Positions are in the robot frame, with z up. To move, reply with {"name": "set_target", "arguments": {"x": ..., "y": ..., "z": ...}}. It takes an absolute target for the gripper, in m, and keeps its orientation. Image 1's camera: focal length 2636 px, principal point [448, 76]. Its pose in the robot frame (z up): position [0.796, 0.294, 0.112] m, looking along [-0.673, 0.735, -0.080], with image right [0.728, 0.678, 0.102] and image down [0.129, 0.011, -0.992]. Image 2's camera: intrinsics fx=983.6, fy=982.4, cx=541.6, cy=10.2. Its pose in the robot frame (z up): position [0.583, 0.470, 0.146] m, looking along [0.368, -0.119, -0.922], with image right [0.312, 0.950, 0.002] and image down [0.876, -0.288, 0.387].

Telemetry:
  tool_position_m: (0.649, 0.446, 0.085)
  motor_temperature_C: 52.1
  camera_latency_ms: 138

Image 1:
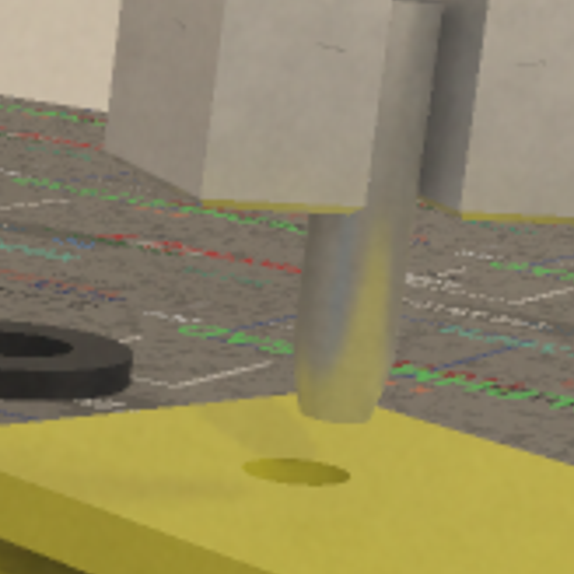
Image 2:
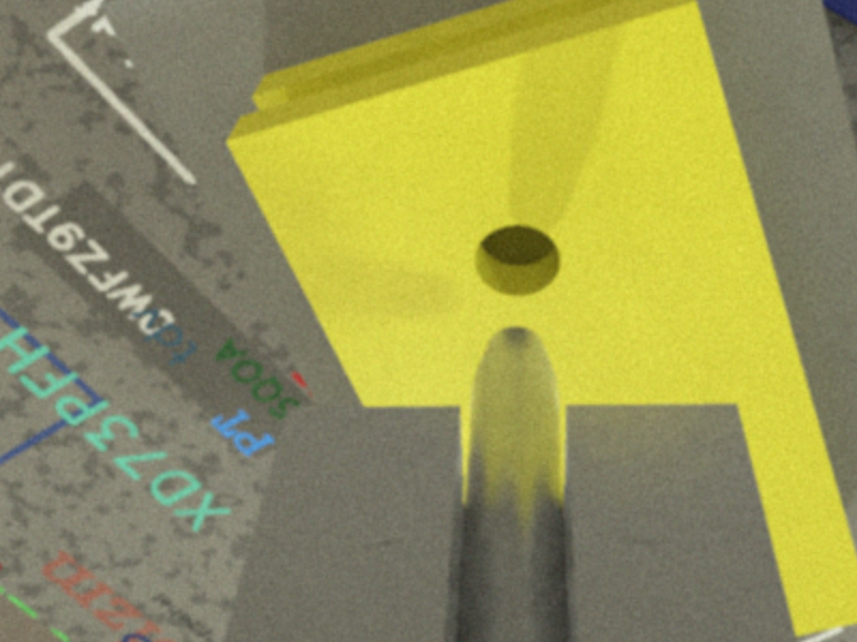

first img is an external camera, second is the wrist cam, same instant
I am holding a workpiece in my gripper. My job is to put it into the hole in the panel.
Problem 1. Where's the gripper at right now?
(0.649, 0.446, 0.085)

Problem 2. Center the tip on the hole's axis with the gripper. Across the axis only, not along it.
{"name": "set_target", "arguments": {"x": 0.643, "y": 0.448, "z": 0.085}}

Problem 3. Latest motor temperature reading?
52.1 C
